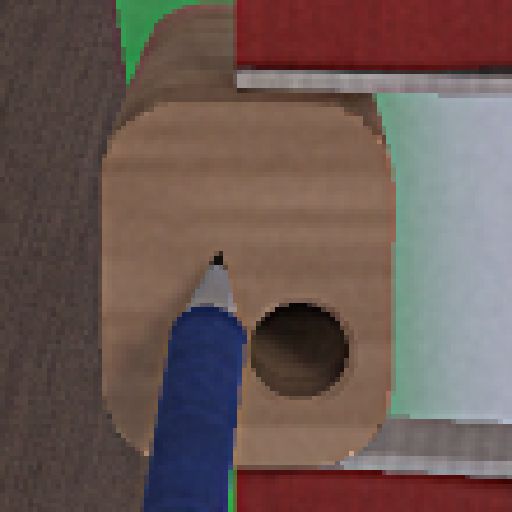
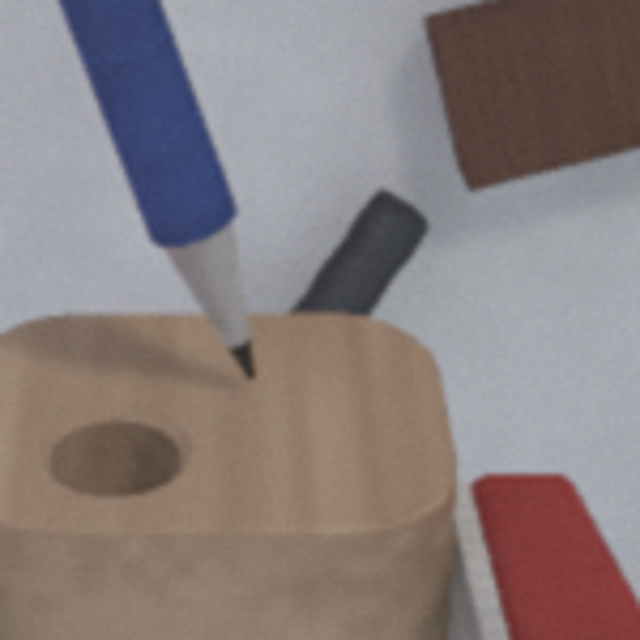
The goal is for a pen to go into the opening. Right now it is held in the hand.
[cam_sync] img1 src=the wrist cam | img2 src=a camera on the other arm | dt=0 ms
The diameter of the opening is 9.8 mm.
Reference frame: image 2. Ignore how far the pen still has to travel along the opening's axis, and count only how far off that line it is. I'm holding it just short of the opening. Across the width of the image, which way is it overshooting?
To the right.
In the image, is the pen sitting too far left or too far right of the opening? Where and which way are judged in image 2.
Right
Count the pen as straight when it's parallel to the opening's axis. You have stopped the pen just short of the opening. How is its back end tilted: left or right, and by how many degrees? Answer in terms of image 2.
Left, 19°
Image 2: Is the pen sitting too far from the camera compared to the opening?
Yes
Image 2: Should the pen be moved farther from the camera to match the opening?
No
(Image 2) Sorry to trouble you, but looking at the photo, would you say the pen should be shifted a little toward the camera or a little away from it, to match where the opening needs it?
toward
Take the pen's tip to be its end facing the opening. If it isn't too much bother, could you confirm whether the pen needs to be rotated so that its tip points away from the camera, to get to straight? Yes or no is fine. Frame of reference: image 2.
Yes
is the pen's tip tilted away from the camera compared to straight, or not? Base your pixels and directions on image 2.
no
